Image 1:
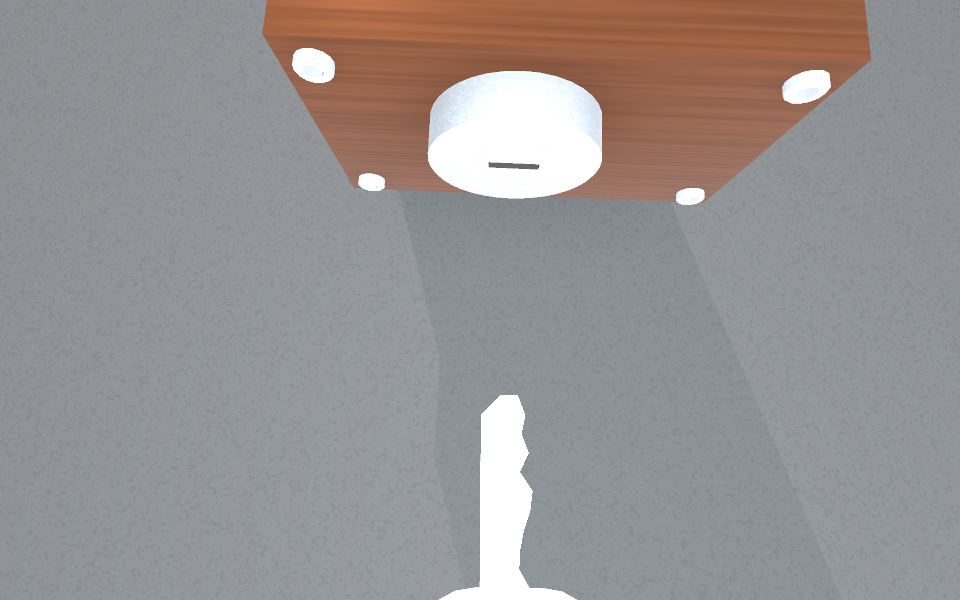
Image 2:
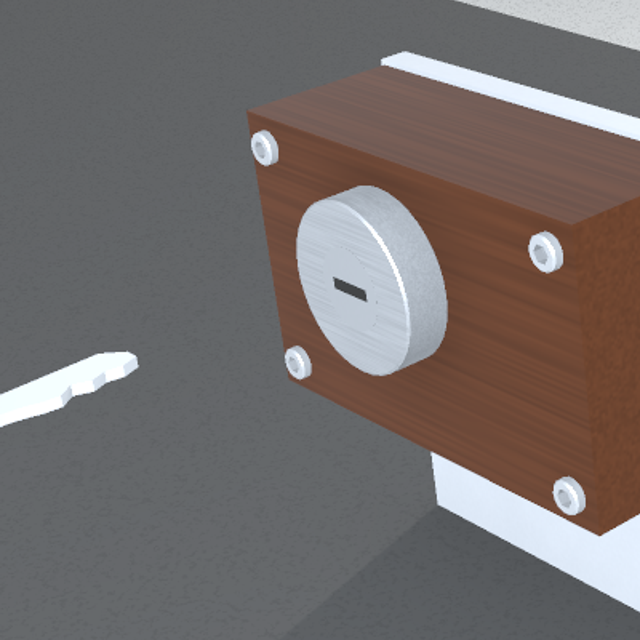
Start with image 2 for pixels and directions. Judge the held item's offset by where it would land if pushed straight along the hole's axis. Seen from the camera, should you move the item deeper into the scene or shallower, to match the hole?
Deeper
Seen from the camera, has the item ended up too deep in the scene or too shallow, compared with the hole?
Too shallow
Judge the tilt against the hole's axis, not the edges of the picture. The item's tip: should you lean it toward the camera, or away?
toward
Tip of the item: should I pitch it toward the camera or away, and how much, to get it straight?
Toward, 1.8°
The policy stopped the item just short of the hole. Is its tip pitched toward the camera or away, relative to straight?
Its tip is pitched away from the camera.
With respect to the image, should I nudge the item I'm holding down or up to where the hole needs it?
down
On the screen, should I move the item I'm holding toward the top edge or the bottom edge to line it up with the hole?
bottom
